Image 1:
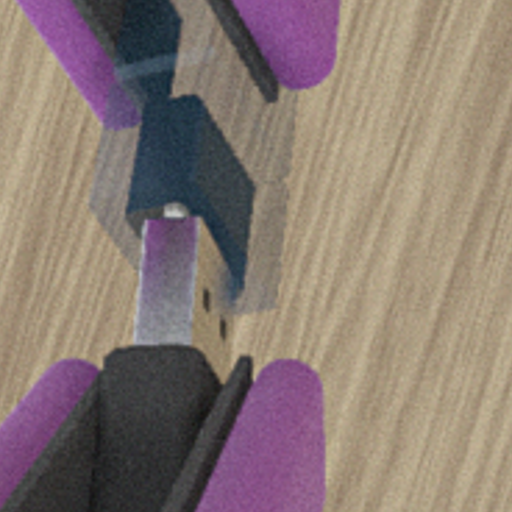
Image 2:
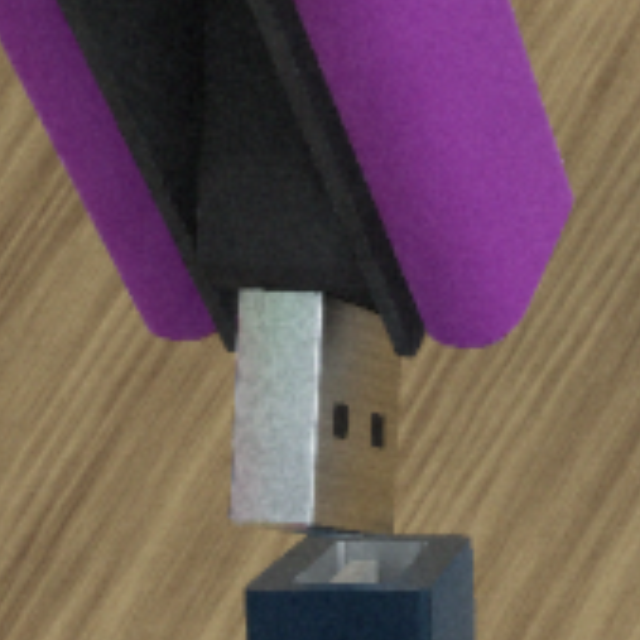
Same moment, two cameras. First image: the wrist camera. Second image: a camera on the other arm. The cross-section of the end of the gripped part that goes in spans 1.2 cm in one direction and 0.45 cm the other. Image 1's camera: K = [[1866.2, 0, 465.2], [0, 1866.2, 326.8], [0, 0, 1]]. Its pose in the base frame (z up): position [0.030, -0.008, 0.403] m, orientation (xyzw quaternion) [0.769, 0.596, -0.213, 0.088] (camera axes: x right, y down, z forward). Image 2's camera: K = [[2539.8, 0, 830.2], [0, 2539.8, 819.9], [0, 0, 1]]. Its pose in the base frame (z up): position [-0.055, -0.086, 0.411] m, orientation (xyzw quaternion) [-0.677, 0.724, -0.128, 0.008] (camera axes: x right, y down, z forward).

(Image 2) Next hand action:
Tilt the gripped part's tail end 6° left and 11° towards the camera, pivoting on its tip. Roll it 11° counterclockwise, as seen from its tail end. Move the gripped part 2.5 mm right and 2.2 mm away from the camera. Then guide it straight in.

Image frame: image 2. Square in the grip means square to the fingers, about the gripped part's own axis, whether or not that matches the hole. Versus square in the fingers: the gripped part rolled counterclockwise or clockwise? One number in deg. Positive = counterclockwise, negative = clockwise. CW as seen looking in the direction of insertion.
+6

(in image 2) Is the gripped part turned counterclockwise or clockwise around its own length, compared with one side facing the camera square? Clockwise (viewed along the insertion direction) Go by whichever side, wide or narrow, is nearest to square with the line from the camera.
Clockwise

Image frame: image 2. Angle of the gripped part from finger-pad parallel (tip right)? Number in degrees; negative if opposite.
0
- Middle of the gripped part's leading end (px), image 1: [192, 251]
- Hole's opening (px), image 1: [185, 257]
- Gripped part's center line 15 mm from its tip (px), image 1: [177, 426]
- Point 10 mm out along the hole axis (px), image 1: [171, 356]
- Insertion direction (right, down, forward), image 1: [0.02, -0.80, 0.60]
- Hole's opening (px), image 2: [364, 560]
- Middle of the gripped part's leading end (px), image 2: [314, 532]
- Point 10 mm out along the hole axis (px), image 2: [354, 373]
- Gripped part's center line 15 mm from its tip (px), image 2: [326, 245]
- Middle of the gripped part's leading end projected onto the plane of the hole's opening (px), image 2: [316, 569]
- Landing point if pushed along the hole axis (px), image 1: [194, 232]

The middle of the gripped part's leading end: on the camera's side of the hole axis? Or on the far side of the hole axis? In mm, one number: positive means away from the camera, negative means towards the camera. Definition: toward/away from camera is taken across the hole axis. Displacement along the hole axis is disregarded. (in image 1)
-3.3

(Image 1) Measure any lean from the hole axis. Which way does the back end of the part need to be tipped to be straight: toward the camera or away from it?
The back end needs to be tipped toward the camera.

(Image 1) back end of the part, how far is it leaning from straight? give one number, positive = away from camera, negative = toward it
+12°
